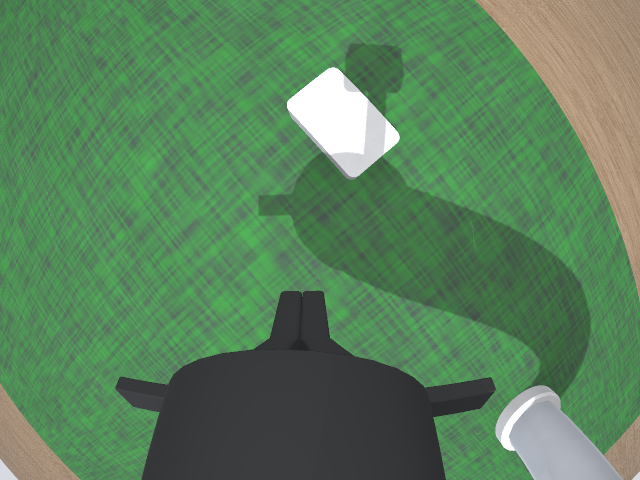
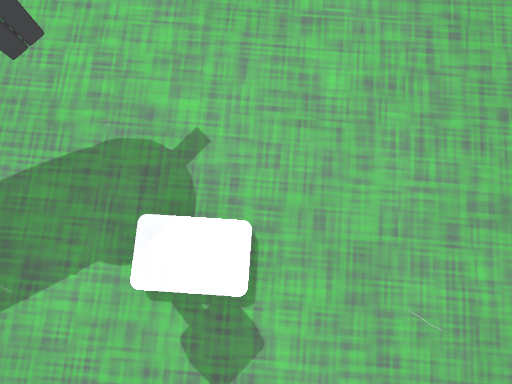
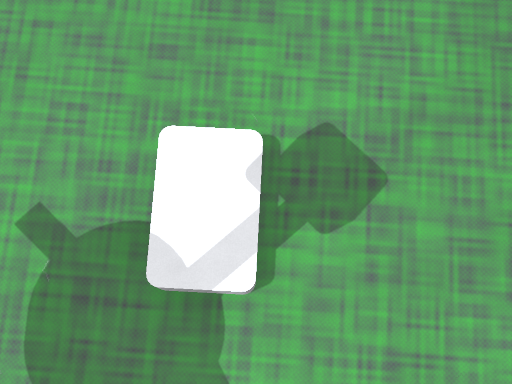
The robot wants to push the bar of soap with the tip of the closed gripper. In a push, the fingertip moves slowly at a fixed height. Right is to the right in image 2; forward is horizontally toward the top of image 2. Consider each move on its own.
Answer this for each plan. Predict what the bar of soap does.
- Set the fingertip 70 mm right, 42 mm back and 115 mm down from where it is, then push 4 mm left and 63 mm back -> It slides, and turns clockwise by about 30° (seen from above).
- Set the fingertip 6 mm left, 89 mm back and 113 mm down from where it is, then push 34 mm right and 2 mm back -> It slides along with almost no turn.
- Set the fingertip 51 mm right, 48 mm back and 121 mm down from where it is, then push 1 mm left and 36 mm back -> It slides, and turns counterclockwise by about 20° (seen from above).
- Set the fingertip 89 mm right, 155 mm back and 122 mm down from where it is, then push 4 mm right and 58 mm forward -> It slides, and turns counterclockwise by about 40° (seen from above).
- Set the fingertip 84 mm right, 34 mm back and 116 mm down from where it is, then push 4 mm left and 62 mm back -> It slides, and turns clockwise by about 35° (seen from above).
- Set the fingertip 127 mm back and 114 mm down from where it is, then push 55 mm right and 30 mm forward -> It slides along with almost no turn.
